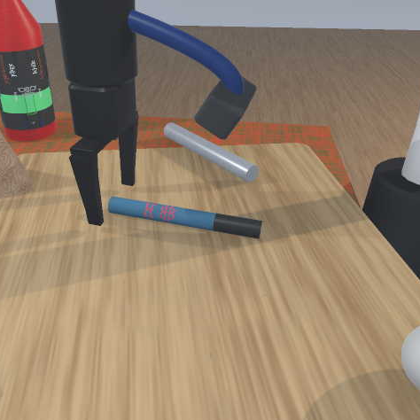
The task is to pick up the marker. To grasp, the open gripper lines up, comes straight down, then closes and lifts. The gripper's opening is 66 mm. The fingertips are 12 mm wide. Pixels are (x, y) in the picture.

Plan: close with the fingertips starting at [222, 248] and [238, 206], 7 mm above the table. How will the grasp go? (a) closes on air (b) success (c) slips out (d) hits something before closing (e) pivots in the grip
b
